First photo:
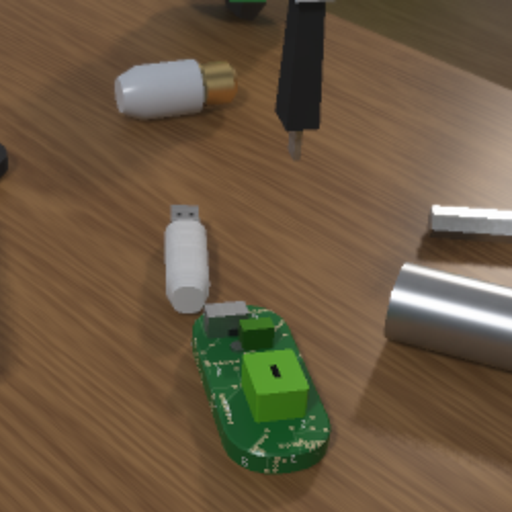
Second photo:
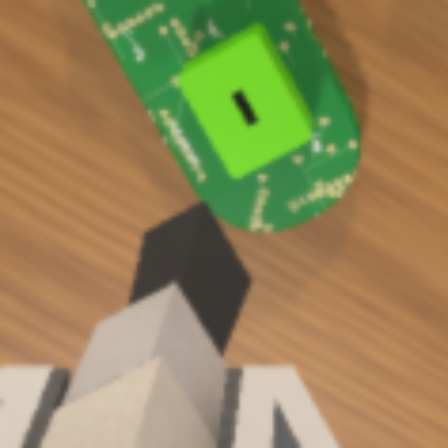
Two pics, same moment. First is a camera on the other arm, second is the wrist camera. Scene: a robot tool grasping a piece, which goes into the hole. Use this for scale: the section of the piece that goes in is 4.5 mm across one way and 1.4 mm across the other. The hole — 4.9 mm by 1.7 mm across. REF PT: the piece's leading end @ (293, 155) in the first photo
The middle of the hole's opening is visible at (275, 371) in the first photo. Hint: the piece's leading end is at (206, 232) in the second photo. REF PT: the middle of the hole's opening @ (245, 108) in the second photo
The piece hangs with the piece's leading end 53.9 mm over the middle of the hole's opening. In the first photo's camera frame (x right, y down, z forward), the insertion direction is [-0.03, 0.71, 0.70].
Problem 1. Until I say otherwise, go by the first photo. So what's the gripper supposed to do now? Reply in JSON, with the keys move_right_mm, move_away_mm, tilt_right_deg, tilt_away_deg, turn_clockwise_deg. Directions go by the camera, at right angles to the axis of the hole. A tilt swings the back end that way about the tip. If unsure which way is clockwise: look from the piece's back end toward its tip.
{"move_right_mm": 0.0, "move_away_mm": -0.1, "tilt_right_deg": 0, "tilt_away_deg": 0, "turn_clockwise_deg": 0}
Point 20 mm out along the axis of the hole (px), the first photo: (281, 299)
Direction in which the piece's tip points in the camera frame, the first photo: [-0.03, 0.71, 0.70]
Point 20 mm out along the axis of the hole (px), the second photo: (233, 146)
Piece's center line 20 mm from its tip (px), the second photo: (184, 304)
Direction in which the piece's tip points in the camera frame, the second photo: [0.02, -0.46, 0.89]
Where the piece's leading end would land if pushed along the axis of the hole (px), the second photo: (244, 107)
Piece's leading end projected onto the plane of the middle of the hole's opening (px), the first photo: (275, 371)
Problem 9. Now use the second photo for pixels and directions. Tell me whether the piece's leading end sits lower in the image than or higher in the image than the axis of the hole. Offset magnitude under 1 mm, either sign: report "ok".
ok
